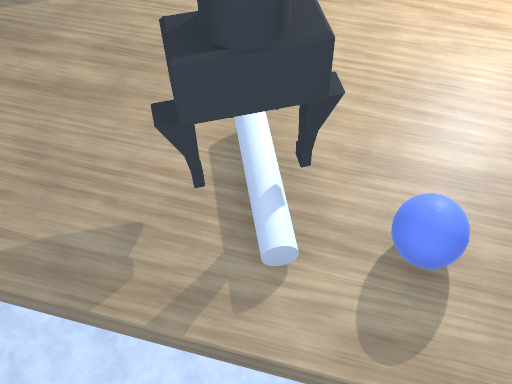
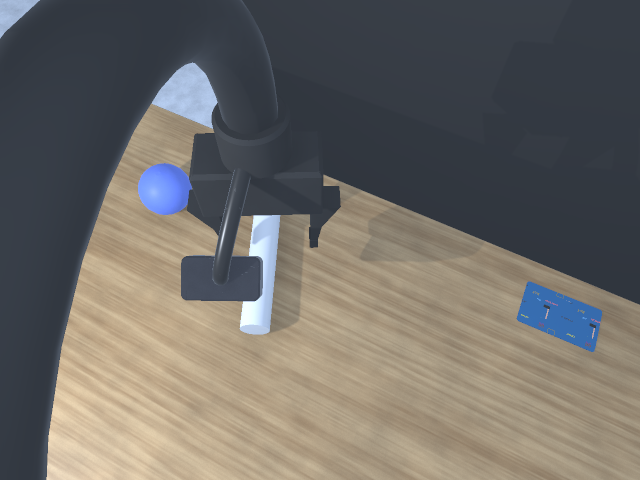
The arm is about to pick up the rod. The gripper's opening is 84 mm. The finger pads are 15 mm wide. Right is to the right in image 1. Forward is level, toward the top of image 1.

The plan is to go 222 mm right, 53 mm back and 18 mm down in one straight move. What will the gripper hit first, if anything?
The ball
